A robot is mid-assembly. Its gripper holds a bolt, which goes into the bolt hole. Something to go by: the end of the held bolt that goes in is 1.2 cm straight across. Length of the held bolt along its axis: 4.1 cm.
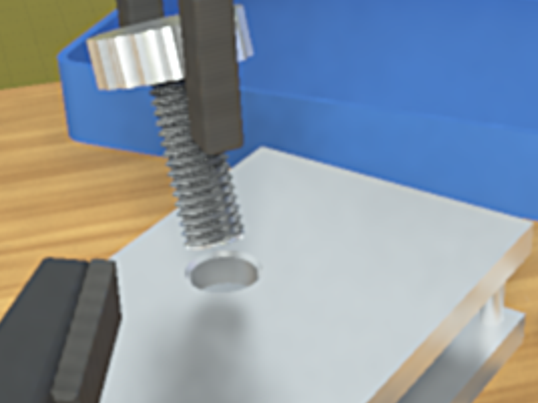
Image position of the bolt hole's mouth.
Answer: (223, 271)
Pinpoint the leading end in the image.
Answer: (215, 240)
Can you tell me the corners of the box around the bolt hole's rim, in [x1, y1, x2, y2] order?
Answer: [189, 252, 258, 290]
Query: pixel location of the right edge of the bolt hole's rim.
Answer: (258, 268)
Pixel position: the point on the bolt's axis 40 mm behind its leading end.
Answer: (166, 29)
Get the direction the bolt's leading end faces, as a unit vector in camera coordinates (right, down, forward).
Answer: [0.21, 0.93, 0.29]
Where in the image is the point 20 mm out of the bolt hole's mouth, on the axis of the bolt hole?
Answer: (217, 181)
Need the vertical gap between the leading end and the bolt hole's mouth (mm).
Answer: 9.2 mm
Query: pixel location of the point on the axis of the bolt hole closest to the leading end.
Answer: (220, 230)
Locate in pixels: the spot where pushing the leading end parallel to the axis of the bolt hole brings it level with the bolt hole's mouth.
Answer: (218, 281)
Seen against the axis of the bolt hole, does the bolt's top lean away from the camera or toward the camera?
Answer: away
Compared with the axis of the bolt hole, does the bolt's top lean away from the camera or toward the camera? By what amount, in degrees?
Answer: away, 18 deg
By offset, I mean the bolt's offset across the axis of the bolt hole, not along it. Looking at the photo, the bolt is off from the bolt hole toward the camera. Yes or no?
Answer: Yes
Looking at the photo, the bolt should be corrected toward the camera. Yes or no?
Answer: No
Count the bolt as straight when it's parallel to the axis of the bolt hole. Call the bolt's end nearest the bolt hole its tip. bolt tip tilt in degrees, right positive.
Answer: 9
